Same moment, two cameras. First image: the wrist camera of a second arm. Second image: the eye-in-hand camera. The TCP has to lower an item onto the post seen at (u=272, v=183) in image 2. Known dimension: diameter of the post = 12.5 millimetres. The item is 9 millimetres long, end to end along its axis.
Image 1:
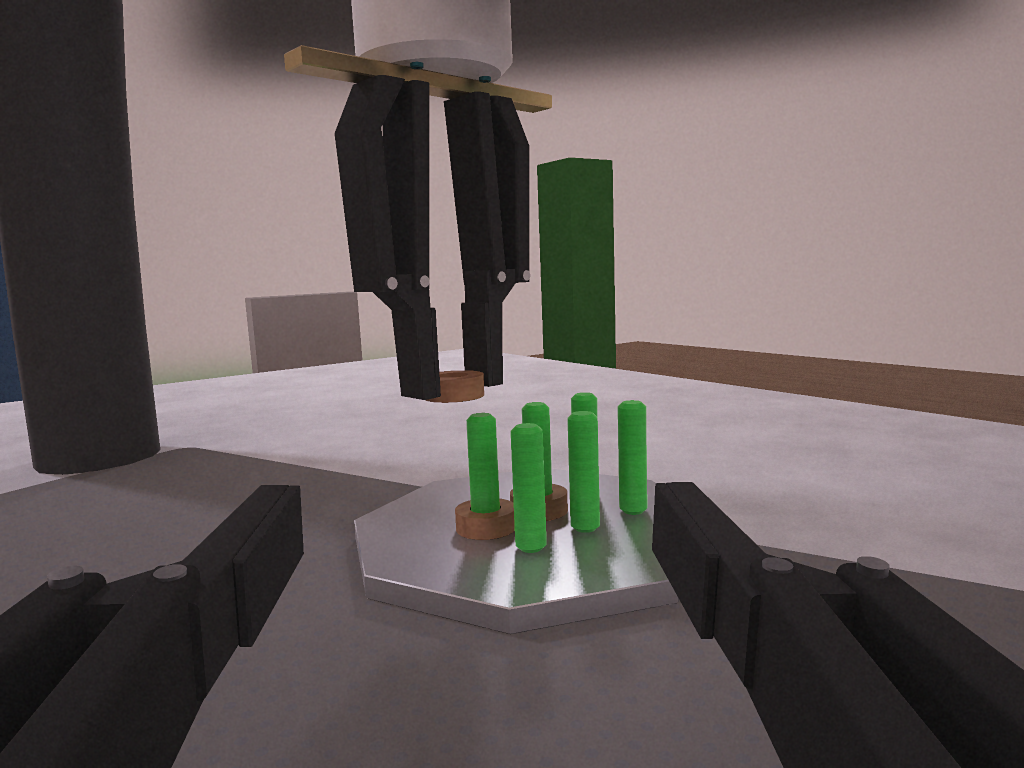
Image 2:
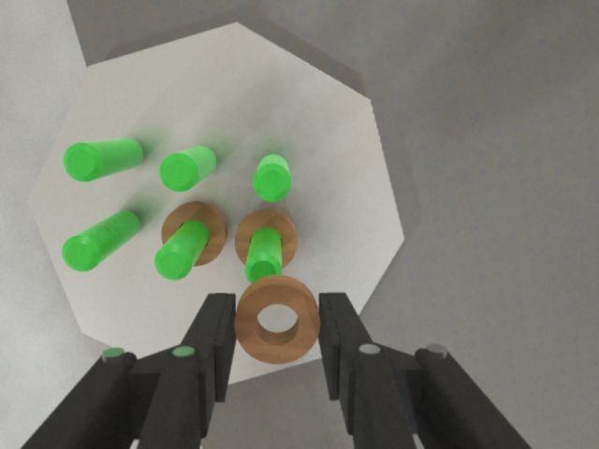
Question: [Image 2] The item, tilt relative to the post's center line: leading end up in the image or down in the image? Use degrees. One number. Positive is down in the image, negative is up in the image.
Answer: 0

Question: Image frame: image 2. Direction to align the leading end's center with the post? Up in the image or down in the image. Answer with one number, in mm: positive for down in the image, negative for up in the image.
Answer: -42

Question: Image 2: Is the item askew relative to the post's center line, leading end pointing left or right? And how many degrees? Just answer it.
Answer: 0°

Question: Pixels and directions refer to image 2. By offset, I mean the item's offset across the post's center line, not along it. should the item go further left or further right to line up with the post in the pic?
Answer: further left
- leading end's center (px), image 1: (453, 396)
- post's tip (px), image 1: (526, 425)
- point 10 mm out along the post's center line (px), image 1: (525, 400)
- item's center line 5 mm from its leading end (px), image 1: (453, 385)
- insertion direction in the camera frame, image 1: [0.04, 0.99, 0.17]
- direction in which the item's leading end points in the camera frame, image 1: [0.04, 0.99, 0.17]
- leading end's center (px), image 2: (277, 313)
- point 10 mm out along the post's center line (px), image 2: (271, 187)
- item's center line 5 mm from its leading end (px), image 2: (277, 319)
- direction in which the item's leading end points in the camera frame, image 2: [-0.04, -0.20, 0.98]
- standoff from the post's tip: 7 mm
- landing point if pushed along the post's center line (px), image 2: (277, 304)
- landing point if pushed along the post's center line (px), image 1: (454, 413)
